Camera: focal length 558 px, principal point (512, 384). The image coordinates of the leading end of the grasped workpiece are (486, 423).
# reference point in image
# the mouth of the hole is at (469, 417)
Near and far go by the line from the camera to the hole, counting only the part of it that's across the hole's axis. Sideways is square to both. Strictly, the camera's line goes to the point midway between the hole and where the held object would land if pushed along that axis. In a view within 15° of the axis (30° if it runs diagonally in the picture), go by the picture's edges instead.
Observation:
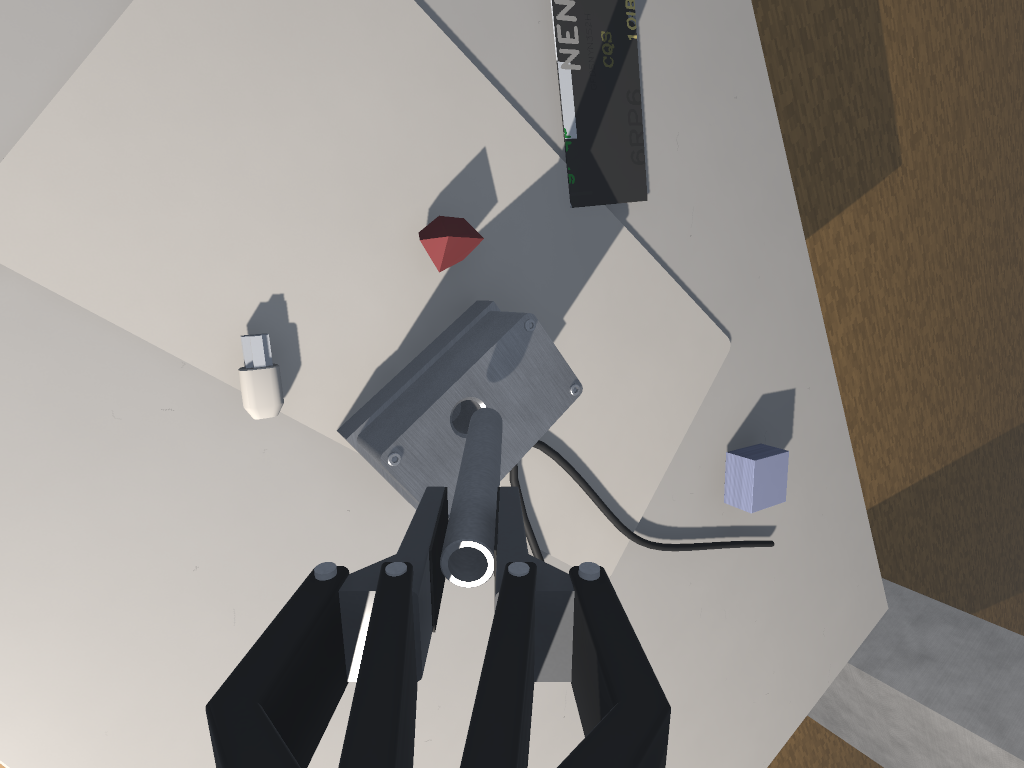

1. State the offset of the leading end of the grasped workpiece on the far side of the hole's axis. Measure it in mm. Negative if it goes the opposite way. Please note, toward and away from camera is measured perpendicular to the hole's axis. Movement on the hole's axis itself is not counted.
1

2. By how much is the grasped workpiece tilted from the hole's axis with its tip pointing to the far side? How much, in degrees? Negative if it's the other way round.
24

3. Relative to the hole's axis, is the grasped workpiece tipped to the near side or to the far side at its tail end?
near side

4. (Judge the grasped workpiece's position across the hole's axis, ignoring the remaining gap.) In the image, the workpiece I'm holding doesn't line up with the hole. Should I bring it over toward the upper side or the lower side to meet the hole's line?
lower

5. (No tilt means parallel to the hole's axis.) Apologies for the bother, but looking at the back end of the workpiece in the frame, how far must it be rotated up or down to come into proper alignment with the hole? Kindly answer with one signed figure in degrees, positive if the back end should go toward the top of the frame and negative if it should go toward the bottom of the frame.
+19°

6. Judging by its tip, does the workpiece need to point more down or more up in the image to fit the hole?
down

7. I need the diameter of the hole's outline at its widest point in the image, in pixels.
35 px

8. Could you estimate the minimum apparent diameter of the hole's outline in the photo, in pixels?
31 px

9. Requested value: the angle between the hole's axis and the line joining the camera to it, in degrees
28°

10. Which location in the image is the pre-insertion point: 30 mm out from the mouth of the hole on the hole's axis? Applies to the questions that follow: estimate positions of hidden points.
(499, 431)

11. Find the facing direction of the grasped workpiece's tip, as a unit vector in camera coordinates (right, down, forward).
[0.00, -0.27, 0.96]

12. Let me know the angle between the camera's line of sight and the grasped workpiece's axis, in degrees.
20°

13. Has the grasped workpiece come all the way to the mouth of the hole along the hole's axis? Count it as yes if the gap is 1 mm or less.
no

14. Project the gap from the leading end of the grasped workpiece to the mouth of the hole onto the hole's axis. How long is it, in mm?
15 mm

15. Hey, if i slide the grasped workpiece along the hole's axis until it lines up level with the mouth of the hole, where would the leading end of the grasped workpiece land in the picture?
(471, 416)
